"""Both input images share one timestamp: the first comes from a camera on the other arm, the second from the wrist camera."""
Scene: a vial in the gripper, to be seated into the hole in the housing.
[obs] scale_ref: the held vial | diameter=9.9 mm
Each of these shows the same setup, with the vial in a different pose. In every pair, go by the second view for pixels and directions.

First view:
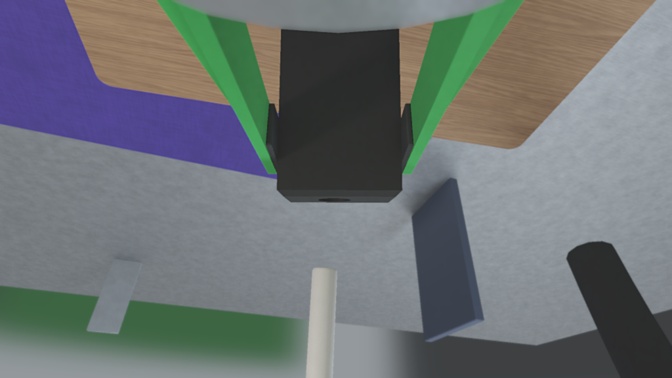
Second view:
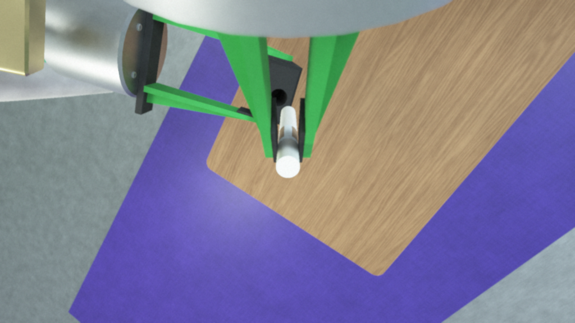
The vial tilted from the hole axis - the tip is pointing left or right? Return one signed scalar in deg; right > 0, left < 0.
9
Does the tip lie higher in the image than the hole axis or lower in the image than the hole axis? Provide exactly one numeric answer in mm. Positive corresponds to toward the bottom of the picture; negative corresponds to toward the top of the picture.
4.8
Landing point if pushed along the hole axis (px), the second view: (282, 103)

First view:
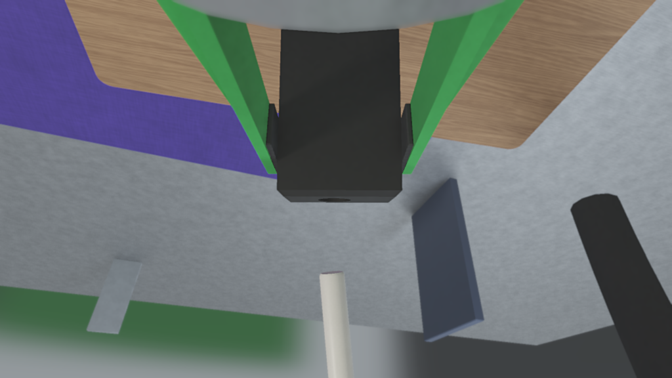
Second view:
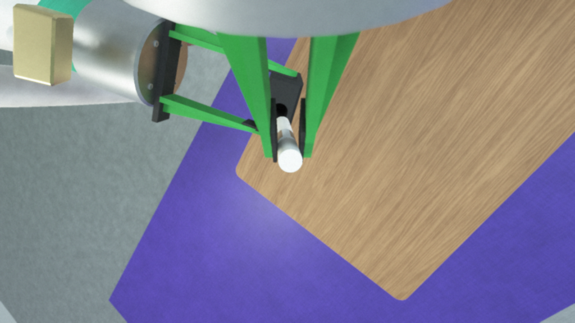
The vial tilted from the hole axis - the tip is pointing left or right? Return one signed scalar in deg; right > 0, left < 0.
-3
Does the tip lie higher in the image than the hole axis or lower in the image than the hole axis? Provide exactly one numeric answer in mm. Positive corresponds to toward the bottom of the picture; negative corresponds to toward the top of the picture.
1.7
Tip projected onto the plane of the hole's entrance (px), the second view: (282, 113)

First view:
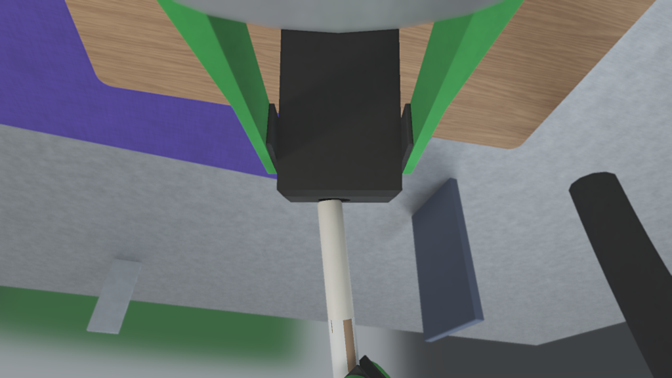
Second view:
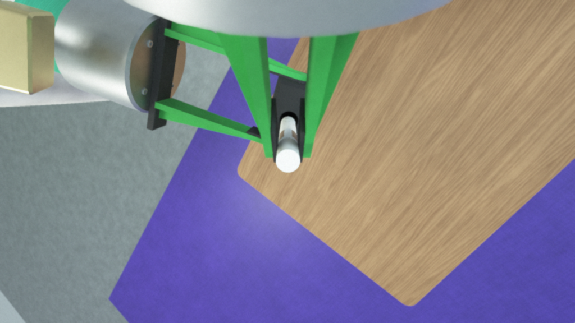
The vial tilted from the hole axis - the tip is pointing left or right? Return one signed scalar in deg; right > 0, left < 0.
0
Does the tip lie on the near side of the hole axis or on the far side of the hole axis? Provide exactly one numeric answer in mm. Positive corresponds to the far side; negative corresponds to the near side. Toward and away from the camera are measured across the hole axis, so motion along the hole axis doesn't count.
1.8
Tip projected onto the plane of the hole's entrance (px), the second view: (288, 123)

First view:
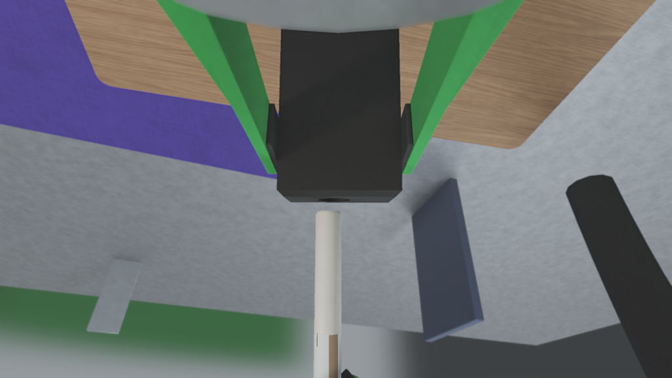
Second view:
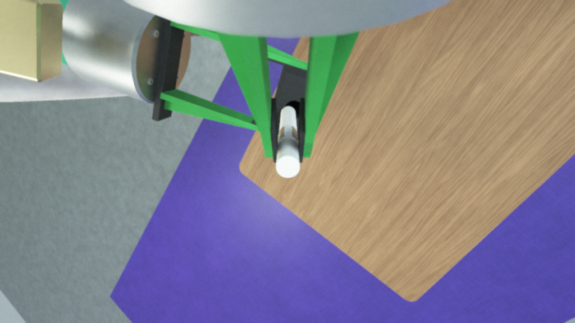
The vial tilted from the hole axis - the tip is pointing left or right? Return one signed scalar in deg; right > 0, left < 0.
0
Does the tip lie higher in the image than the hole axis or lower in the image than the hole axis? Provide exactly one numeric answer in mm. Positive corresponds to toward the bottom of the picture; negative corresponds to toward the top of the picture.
1.1
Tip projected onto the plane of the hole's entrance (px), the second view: (288, 111)

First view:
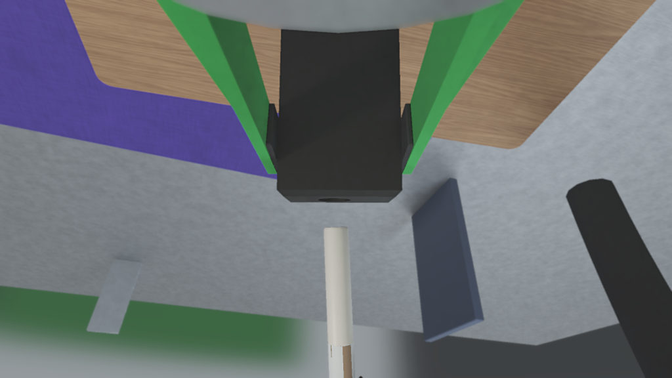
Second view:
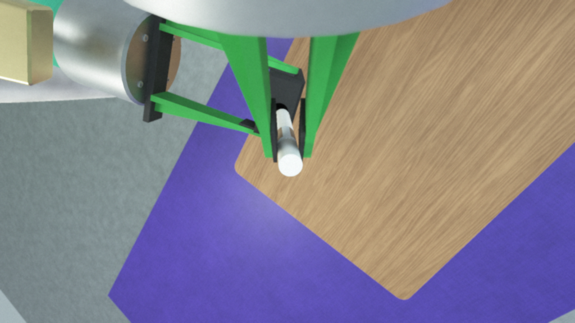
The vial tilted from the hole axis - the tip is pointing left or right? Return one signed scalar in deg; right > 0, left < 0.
-3
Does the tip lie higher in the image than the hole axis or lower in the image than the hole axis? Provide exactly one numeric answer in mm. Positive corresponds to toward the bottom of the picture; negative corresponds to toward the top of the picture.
0.0
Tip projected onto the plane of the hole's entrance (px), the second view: (282, 111)

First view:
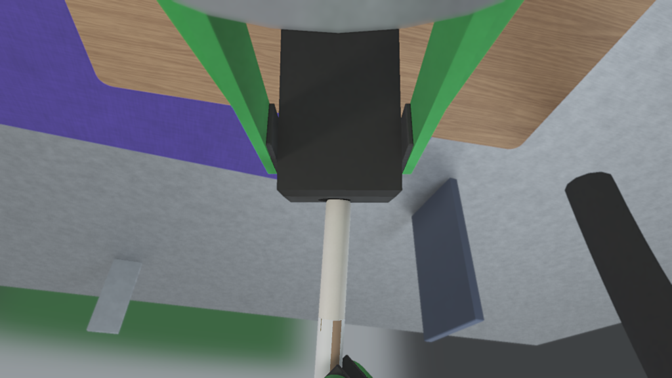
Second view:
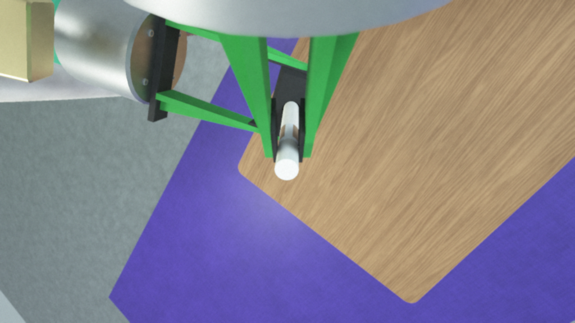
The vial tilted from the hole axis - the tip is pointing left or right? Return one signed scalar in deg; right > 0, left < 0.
2
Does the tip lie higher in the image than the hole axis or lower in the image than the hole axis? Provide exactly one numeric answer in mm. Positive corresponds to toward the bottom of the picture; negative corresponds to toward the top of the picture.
-1.9
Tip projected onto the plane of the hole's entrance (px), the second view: (291, 108)
